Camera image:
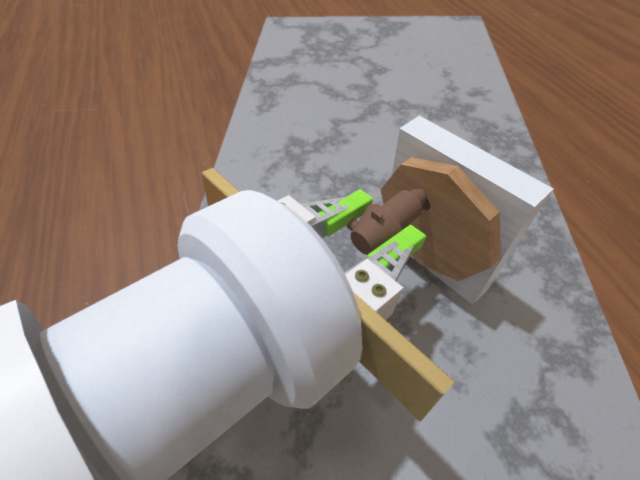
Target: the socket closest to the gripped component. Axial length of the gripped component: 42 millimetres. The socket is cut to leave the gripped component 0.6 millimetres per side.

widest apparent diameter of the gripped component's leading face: 12 px
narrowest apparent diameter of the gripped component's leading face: 8 px

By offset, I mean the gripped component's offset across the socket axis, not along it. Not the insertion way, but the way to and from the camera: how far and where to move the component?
4 mm farther from the camera

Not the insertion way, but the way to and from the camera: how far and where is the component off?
4 mm too close to the camera
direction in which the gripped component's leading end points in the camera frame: [0.74, -0.56, 0.37]
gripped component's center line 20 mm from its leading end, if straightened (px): [392, 215]
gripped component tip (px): [421, 193]

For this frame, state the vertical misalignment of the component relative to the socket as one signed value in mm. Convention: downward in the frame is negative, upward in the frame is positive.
+4 mm
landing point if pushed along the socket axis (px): [421, 193]
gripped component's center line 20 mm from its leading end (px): [393, 216]
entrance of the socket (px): [421, 203]
